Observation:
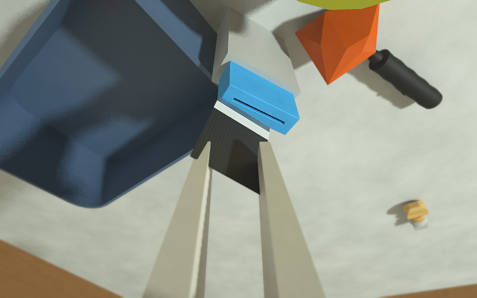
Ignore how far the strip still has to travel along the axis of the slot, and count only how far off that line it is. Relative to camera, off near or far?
Near
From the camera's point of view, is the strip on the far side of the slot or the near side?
The near side
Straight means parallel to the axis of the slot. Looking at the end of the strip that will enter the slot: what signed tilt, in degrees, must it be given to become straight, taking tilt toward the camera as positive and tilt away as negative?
7°
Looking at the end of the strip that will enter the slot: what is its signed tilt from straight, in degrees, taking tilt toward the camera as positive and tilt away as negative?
-7°
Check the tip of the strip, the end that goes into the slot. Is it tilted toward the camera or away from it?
Away from it
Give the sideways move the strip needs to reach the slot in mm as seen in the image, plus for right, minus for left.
+6.9 mm
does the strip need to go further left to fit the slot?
no
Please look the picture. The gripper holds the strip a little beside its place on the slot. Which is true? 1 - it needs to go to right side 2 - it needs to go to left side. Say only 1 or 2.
1
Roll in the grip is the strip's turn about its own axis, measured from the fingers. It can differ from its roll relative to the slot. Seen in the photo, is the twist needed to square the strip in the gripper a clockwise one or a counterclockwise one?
It's a counterclockwise twist.
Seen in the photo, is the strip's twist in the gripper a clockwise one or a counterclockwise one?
It's a clockwise twist.
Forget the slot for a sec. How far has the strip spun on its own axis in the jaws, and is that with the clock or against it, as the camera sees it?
30 degrees with the clock
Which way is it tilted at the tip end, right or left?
right
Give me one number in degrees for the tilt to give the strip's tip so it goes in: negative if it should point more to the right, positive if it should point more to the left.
+9°
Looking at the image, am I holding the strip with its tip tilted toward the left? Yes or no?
No
